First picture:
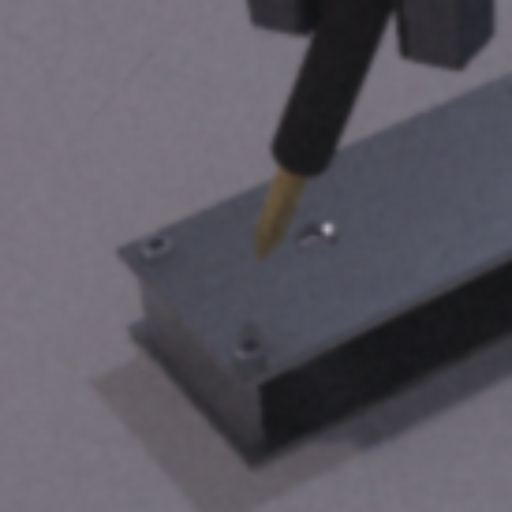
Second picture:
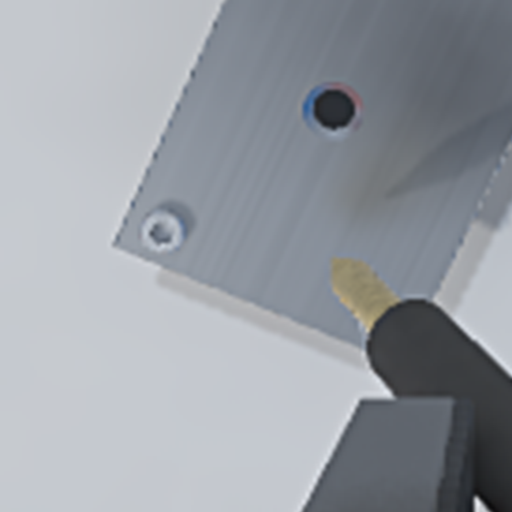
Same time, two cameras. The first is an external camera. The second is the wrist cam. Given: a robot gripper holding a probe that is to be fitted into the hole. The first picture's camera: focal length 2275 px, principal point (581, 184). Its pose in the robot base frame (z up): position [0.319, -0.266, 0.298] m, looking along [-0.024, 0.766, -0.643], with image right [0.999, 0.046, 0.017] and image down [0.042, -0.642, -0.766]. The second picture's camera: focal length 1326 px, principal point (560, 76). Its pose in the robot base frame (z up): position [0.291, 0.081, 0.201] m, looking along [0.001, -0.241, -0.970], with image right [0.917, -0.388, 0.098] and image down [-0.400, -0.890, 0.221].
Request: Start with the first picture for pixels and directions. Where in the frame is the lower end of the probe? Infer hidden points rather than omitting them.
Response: (258, 261)

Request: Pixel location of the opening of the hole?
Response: (315, 237)

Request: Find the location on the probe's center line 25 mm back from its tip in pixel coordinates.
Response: (293, 172)

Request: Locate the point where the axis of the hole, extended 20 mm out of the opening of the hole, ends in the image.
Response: (308, 153)

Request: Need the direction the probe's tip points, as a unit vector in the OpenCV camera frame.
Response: [-0.34, 0.62, 0.71]

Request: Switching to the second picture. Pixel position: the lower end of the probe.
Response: (333, 259)

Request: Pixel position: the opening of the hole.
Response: (333, 111)

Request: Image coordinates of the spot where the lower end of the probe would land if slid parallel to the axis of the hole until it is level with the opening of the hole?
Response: (337, 237)

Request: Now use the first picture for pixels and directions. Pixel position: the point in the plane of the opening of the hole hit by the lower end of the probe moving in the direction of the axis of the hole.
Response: (262, 298)

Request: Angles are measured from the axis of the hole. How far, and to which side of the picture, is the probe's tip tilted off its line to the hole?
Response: 17° to the left

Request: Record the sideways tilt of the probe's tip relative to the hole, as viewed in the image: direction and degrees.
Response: Left, 17°

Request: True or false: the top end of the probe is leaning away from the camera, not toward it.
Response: False

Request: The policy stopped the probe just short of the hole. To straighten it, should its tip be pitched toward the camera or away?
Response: Its tip should be pitched toward the camera.

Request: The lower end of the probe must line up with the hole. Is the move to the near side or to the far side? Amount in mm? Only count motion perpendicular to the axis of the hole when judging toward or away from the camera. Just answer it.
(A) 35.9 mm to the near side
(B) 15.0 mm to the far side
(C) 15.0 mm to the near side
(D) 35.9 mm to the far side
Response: B

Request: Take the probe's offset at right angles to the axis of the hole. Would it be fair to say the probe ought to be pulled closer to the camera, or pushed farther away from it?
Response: pushed

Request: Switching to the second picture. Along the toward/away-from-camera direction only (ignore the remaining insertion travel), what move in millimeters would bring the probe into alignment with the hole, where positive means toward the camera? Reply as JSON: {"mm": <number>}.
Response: {"mm": 17.7}
